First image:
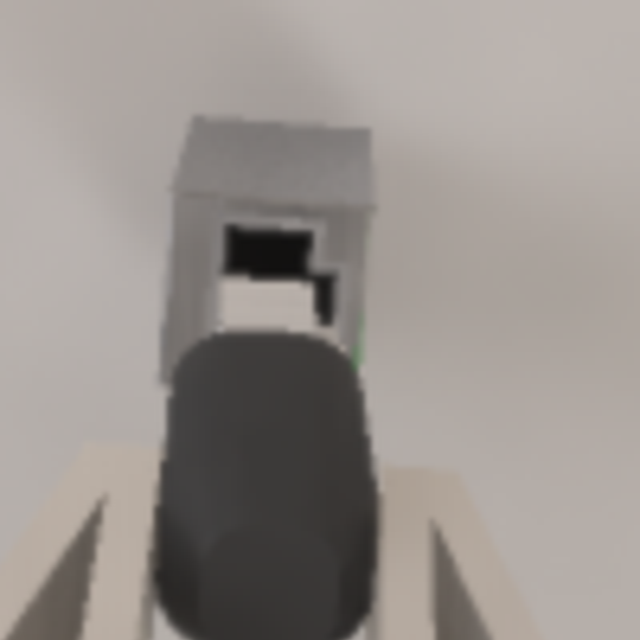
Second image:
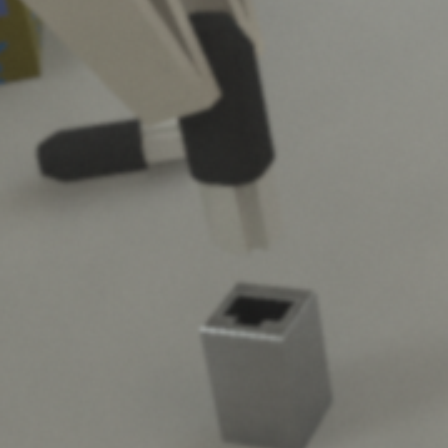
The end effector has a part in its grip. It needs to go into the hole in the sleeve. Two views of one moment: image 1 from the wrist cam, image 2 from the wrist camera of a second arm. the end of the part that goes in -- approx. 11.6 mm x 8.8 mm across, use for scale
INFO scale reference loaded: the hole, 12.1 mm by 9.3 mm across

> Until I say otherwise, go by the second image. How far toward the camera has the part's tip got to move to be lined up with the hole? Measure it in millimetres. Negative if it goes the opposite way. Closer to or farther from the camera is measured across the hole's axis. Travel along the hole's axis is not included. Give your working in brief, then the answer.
The second image: tip at [248, 237], hole at [258, 308]
The first image: tip at [261, 354], hole at [264, 299]
Let g be the gap along the axis, d the offset away from the second image's camera, and s the offset to the right in the second image
s ≈ 0.4 mm
In the second image it looks 13.0 mm out along the axis: 0.84 g + 0.55 d = 13.0
In the first image it looks 0.3 mm across the axis (right is positive): -0.84 d - 0.54 s = 0.3
Solving: g = 15.9 mm, d = -0.6 mm
Answer: -0.6

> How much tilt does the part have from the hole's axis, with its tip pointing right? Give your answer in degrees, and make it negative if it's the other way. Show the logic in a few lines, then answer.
Tip at [248, 237]
30 mm back along its center line: [217, 92]
If it were straight, that would be at [221, 88]
The difference has a component of 4.7 px left
At about 5.93 px/mm, that's 4.7 / 5.93 = 0.8 mm
Its rear end leans asin(0.8 / 30) = 2° that way, so its tip points right
Answer: +2

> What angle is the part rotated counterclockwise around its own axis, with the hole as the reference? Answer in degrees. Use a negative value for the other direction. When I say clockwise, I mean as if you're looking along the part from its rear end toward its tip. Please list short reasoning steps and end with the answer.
Across its tip, its midline runs from [219, 235] to [277, 240]
Matched to the hole, that would run from [219, 235] to [277, 240]
So it's rolled about 0°
Answer: 0

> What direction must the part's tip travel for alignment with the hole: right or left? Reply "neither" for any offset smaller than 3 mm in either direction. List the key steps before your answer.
Tip at [248, 237], hole at [258, 308]
Gap along the axis ≈ 15.9 mm
Pushed straight in, it lands at [261, 310]
Its miss has a component of 2.1 px right
Scale that way ≈ 5.39 px/mm
Offset = 2.1 / 5.39 = 0.4 mm
Answer: neither

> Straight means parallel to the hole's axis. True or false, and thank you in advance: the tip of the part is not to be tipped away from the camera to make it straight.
True
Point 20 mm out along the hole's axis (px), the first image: [253, 380]
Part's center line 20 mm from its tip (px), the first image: [264, 450]
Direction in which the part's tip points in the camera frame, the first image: [-0.01, -0.11, 0.99]
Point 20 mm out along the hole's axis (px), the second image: [242, 217]
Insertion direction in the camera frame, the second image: [0.09, 0.89, 0.46]
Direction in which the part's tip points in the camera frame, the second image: [0.11, 0.86, 0.50]
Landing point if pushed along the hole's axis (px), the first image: [269, 292]
